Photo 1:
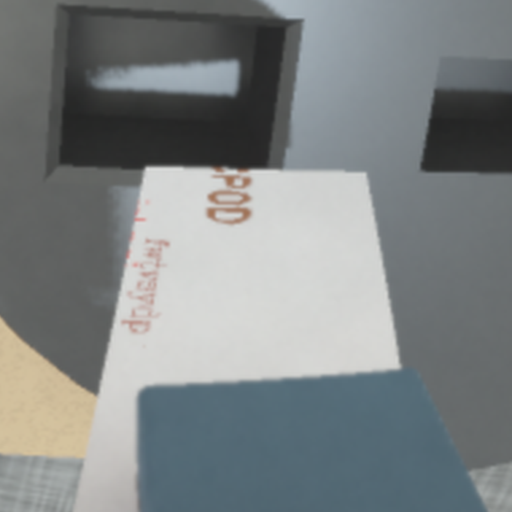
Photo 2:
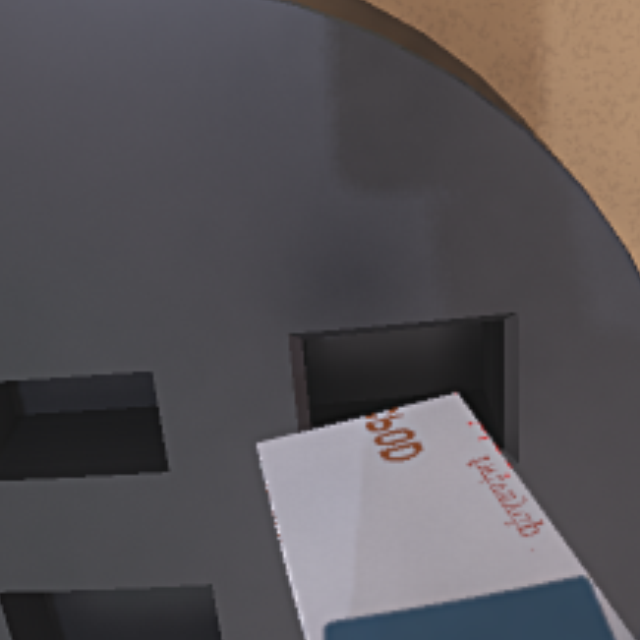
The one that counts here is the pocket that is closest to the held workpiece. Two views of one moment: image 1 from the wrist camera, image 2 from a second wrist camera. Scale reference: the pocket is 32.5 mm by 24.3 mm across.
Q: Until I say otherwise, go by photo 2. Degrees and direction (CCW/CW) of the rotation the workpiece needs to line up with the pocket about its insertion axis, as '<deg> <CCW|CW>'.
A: 5 CW
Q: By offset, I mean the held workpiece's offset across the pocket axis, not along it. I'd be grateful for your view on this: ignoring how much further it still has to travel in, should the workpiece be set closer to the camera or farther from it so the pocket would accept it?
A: farther
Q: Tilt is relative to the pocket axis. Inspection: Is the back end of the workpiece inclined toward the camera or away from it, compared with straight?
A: The back end is inclined 3° toward the camera.
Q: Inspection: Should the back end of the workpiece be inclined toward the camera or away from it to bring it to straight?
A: The back end should be inclined 3° away from the camera.
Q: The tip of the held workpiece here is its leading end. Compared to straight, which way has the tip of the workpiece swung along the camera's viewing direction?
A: Away from the camera
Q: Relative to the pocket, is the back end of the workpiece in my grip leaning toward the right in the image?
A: Yes
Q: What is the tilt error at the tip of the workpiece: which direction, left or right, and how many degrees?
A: Left, 9°
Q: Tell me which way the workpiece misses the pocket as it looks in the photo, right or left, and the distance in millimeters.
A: Left, 7.6 millimeters
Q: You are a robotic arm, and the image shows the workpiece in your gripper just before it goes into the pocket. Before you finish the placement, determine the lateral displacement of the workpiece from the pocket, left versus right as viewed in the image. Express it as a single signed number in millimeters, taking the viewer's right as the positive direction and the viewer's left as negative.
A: -7.6 mm
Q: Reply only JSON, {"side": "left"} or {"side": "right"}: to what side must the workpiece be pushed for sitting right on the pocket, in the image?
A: {"side": "right"}
